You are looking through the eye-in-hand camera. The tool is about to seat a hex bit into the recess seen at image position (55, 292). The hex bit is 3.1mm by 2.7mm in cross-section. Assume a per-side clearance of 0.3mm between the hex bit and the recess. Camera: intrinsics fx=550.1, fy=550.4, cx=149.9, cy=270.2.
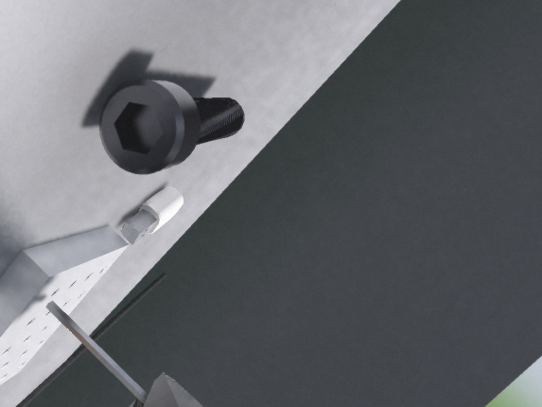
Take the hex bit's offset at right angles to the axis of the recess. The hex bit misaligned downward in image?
Yes

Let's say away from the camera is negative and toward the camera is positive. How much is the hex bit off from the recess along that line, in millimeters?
+6 mm

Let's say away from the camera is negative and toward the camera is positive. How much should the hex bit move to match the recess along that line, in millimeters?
-6 mm

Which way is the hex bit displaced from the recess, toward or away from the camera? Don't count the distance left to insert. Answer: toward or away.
toward
